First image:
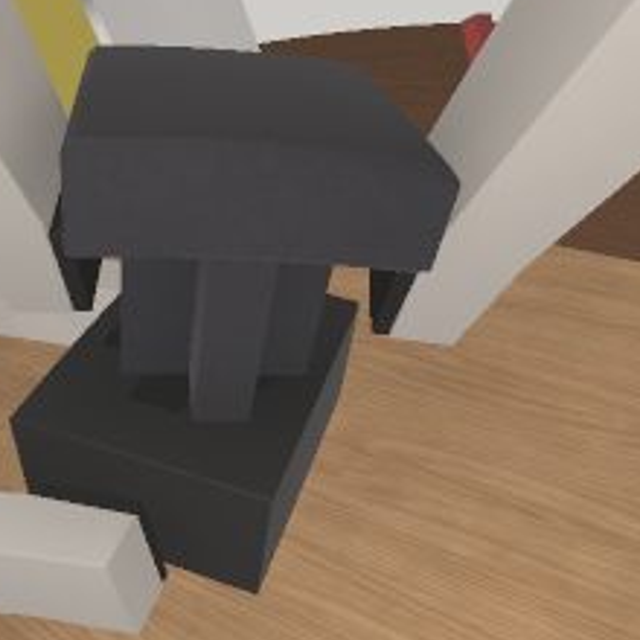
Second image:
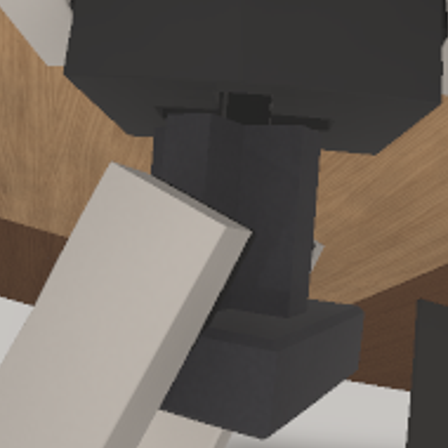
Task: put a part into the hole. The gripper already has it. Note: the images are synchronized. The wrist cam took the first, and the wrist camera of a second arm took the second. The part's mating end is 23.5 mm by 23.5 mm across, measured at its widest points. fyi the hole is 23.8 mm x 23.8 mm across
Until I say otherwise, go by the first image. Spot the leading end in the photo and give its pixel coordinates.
(212, 357)
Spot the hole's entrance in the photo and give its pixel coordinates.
(191, 350)
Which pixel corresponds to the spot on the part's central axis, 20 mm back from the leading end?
(229, 221)
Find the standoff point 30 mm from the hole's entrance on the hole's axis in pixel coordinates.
(196, 135)
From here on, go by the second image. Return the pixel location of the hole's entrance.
(244, 118)
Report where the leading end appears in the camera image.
(235, 129)
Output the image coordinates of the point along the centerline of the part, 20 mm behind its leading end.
(223, 271)
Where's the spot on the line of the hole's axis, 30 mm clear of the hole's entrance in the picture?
(226, 341)
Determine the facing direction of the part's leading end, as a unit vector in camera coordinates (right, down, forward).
[0.08, -1.00, -0.04]
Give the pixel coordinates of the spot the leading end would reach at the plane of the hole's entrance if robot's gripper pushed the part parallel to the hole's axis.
(235, 123)
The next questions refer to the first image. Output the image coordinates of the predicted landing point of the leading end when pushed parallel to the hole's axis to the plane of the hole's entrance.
(212, 362)
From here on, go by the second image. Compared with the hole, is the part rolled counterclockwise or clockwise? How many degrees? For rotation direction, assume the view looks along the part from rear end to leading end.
27 degrees counterclockwise
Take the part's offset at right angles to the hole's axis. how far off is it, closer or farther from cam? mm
farther, 3.5 mm
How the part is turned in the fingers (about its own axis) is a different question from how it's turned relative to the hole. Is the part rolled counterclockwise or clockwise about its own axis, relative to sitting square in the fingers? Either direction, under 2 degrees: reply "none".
counterclockwise
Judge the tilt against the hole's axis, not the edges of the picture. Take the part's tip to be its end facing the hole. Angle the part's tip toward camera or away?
away
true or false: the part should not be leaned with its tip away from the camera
false
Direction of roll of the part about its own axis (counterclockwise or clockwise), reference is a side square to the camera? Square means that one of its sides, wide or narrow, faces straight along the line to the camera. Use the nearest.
counterclockwise
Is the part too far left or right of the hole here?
left
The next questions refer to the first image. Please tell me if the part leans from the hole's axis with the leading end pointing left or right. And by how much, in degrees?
3 degrees left
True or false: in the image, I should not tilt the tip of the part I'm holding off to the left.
True
